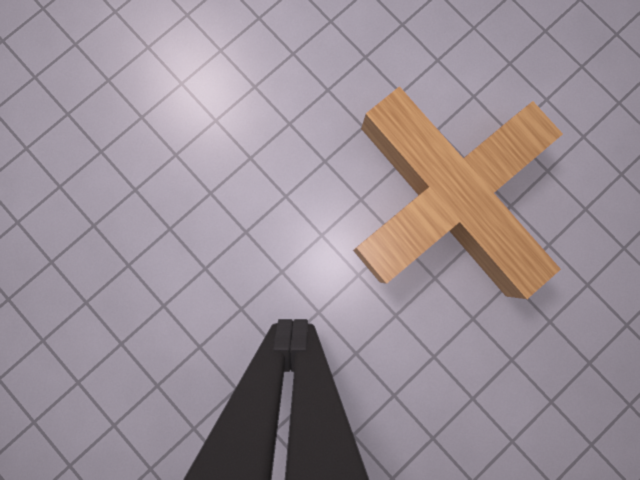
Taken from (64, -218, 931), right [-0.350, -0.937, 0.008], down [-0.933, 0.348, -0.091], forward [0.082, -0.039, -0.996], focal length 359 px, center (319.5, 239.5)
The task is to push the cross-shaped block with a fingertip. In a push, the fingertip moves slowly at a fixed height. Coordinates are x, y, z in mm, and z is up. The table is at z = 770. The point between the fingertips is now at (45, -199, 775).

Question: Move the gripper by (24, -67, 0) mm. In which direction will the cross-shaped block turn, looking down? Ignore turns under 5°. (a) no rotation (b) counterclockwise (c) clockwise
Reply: a

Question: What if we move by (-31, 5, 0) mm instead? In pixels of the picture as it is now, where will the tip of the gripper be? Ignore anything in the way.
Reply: (308, 405)
